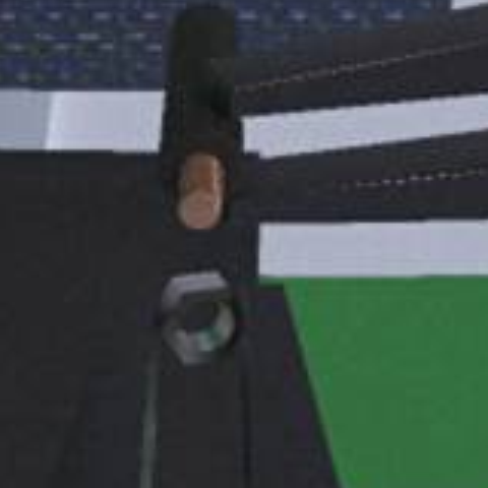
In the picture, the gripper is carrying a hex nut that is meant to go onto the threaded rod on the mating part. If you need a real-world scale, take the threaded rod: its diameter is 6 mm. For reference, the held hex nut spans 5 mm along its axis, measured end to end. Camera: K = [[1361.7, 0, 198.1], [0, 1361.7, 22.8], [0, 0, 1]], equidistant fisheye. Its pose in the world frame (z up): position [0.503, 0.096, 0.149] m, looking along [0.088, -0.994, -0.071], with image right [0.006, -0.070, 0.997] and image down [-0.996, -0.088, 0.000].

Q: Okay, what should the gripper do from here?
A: Swing the hex nut's tail end 15° left and 8° farther from the camera, pivoting on its leading end. Then slide it straight on.
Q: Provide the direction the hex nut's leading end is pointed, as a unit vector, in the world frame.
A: [0.28, -0.91, -0.32]
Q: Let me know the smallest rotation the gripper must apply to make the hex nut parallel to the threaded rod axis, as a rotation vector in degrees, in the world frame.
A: [-14, -7, 7]
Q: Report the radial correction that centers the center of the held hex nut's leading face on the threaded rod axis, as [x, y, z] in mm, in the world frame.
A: [0.2, 0.1, 0.1]
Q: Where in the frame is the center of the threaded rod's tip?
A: (199, 211)
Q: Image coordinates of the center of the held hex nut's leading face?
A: (195, 309)
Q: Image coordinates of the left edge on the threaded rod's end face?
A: (178, 211)
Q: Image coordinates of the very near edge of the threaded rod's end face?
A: (200, 193)
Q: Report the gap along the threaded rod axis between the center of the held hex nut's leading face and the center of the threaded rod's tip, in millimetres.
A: 26.0 mm
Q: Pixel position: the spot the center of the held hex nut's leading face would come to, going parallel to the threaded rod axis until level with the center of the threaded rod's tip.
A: (198, 213)
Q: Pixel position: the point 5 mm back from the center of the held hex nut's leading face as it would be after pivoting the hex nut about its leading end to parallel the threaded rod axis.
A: (194, 330)
